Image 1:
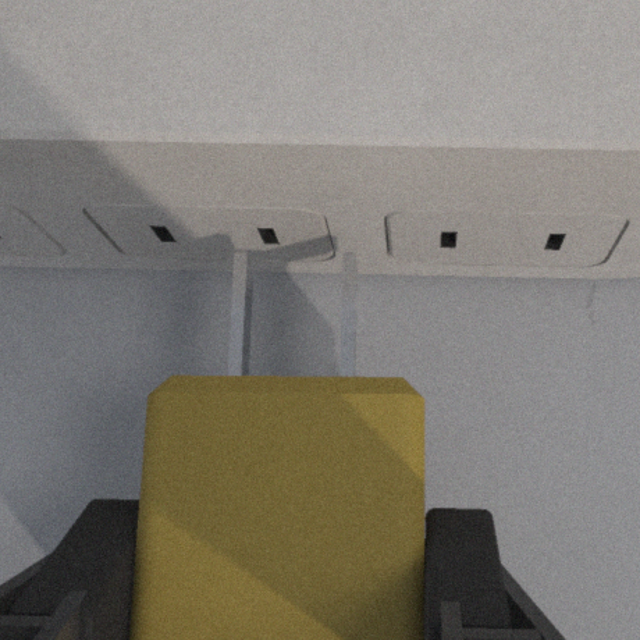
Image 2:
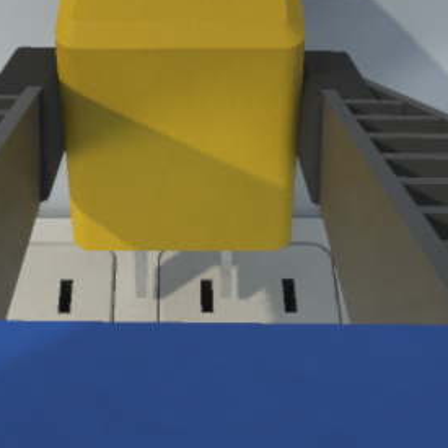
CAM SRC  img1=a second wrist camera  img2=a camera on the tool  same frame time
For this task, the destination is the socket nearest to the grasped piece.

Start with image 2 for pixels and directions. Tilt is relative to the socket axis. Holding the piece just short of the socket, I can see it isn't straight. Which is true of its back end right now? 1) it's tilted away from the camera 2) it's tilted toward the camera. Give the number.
2
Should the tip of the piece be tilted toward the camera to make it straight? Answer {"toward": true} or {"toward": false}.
{"toward": true}
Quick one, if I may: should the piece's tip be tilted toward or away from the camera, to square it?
Toward
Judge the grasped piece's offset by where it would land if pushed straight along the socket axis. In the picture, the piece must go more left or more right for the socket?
More right
